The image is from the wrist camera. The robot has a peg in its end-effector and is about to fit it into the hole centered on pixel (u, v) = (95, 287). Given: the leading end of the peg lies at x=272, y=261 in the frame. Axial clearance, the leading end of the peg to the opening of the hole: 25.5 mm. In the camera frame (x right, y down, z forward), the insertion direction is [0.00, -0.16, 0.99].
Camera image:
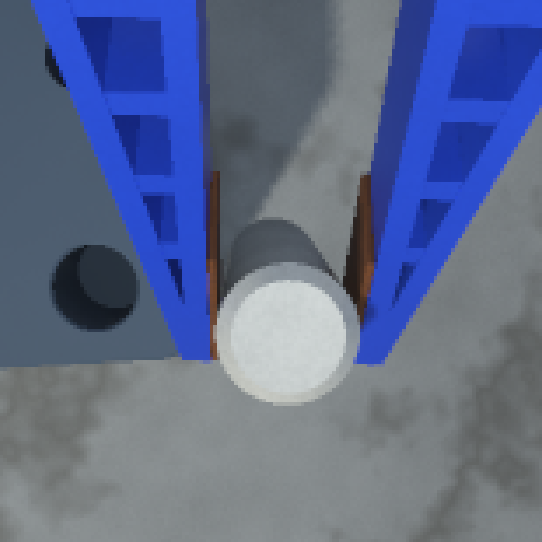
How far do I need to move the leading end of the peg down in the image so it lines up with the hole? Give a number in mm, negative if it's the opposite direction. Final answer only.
8.6

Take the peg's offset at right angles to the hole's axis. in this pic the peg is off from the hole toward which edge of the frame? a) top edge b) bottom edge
a

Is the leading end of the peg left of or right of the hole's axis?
Right

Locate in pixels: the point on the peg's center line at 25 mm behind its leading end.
x=275, y=277

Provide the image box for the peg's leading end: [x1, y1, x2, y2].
[238, 227, 306, 295]

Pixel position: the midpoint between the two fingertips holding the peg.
x=282, y=319

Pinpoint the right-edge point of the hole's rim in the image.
x=137, y=287

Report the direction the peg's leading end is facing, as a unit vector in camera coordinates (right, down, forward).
[0.00, -0.18, 0.98]

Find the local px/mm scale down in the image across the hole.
4.2

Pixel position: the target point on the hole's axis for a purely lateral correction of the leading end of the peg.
x=76, y=302

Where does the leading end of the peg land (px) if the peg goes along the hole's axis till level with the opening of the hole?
x=269, y=251
